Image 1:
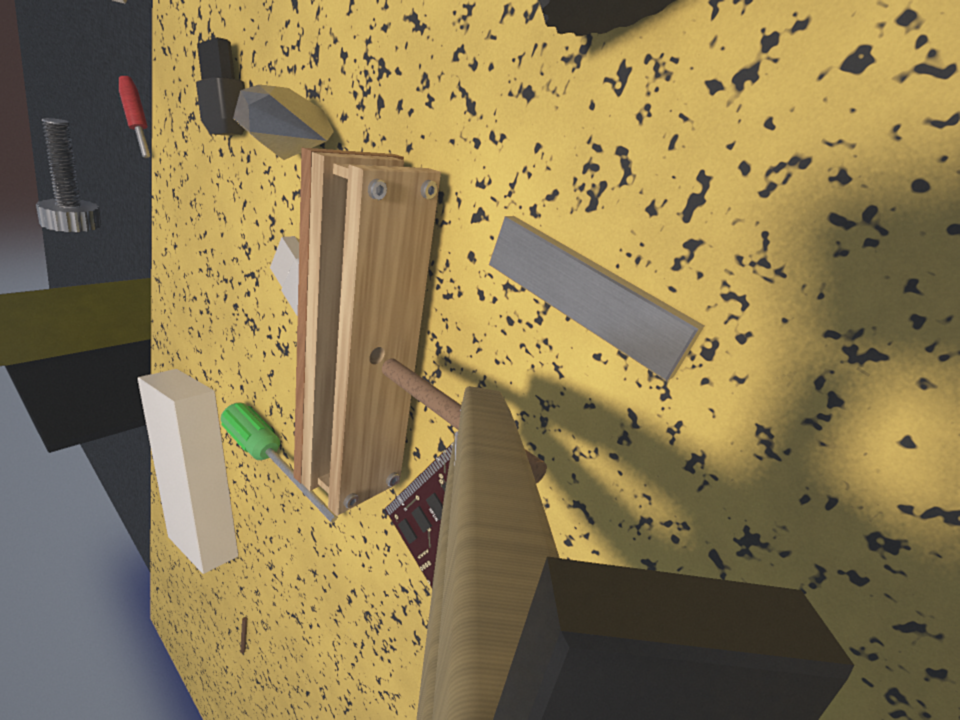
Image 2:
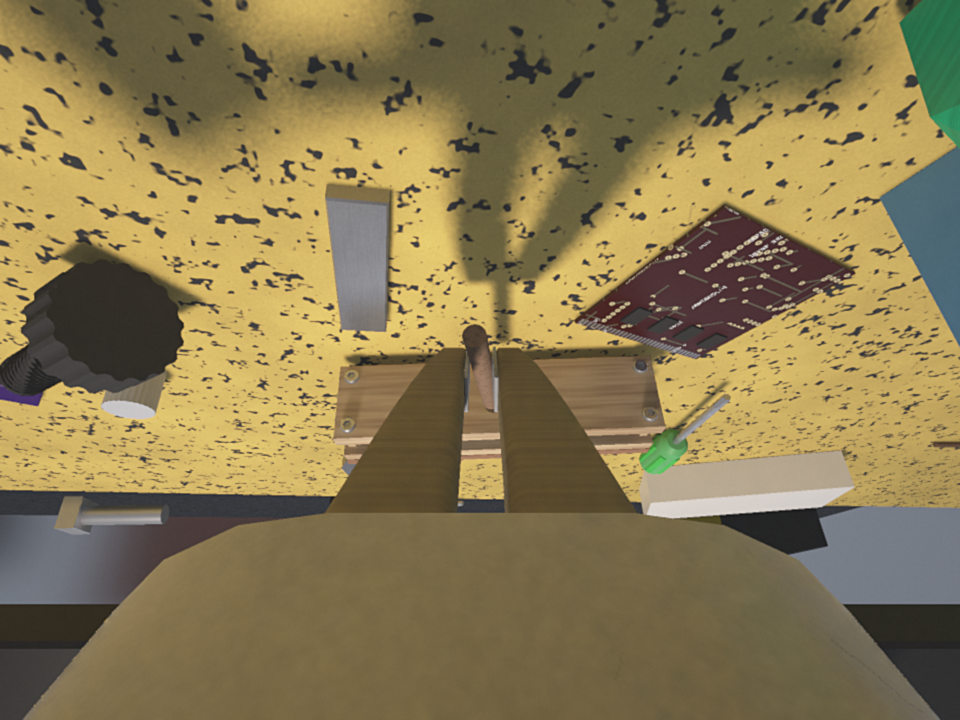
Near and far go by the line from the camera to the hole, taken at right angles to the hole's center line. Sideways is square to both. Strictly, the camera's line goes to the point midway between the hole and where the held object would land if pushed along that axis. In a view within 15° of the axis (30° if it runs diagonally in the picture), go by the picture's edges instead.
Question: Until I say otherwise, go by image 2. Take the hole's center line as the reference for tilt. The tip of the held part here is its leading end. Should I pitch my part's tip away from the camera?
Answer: No.

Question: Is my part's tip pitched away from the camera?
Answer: Yes.

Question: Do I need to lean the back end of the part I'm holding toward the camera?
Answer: No.

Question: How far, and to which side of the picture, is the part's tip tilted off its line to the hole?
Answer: 4° to the right

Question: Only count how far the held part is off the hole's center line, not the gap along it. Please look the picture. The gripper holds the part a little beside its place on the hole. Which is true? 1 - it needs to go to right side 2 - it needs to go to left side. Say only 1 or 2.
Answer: 1

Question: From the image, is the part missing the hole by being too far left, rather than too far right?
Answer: Yes

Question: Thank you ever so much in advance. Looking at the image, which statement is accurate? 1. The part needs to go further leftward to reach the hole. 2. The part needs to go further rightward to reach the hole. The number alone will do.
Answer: 2

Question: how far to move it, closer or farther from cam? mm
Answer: farther, 3 mm
